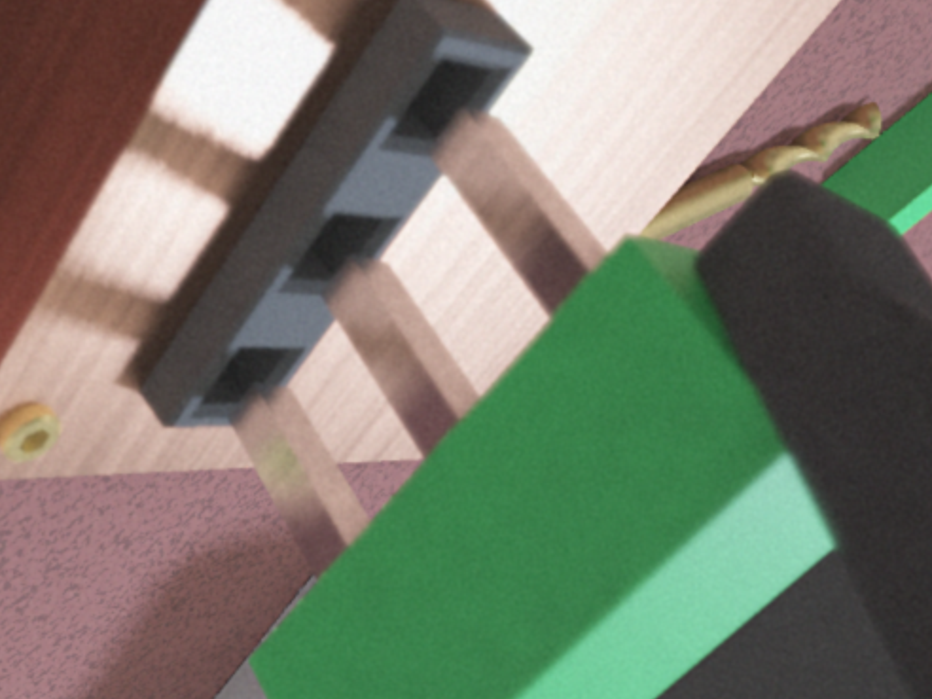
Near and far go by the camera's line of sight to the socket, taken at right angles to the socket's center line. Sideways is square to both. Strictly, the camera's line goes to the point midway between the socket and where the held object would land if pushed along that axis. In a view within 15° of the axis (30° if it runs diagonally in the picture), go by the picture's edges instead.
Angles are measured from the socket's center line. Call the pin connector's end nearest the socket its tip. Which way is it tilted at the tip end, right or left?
right
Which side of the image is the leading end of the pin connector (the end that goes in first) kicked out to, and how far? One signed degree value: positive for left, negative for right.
-4.7°
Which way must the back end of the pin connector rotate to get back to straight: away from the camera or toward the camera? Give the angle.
Away from the camera, 6.8°
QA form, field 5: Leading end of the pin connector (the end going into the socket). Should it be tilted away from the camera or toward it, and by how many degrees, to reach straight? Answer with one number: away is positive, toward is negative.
-6.8°
